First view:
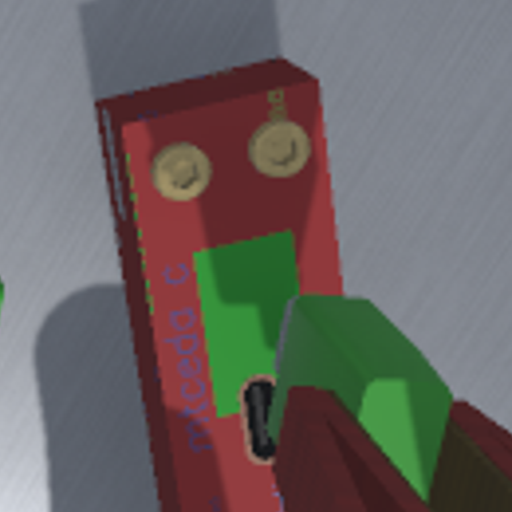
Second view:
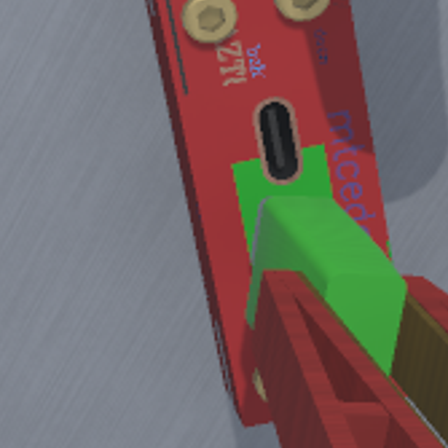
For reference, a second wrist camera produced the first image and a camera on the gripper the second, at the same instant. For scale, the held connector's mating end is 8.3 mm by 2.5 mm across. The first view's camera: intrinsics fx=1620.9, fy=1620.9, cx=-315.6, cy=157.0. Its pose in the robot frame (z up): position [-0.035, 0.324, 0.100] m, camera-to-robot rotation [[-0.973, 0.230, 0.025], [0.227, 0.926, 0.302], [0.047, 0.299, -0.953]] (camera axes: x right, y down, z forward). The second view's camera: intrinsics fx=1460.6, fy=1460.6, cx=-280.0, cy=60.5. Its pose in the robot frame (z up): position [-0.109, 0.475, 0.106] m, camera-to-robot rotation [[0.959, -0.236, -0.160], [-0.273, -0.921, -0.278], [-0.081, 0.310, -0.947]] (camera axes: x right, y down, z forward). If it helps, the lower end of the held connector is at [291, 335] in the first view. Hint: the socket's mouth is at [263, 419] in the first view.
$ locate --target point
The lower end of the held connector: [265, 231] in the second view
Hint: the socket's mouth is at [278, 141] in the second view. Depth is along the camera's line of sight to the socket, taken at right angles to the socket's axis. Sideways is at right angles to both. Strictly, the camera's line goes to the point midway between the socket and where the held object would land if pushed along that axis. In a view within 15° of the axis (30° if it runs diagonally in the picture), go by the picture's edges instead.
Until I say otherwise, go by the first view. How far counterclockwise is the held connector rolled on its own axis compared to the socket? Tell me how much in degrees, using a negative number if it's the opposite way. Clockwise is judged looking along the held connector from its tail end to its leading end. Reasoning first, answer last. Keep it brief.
Across its leading end, its midline runs from [283, 374] to [300, 295]
Matched to the socket, that would run from [296, 373] to [286, 296]
So it's rolled about 18° clockwise
=> -18
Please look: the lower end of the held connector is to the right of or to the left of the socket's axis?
Right
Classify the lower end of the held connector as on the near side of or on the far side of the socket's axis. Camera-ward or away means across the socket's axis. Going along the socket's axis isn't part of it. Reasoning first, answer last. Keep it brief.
The first view: leading end at [291, 335], socket at [263, 419]
The second view: leading end at [265, 231], socket at [278, 141]
Let g be the gap along the axis, d the offset away from the first view's camera, and s the offset to the right in the first view
s ≈ 7.4 mm
In the first view it looks -4.5 mm out along the axis: 0.56 g + 0.83 d - 0.03 s = -4.5
In the second view it looks 6.9 mm out along the axis: 0.44 g - 0.89 d + 0.1 s = 6.9
Solving: g = 1.5 mm, d = -6.2 mm
=> Near side
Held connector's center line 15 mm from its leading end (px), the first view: [351, 406]
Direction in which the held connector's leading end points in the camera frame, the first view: [0.02, -0.30, 0.95]
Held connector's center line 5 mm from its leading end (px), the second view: [282, 251]
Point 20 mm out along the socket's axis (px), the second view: [339, 220]
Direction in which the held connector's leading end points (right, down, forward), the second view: [0.02, -0.30, 0.95]
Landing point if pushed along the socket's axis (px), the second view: [261, 225]
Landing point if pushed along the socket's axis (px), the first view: [285, 328]
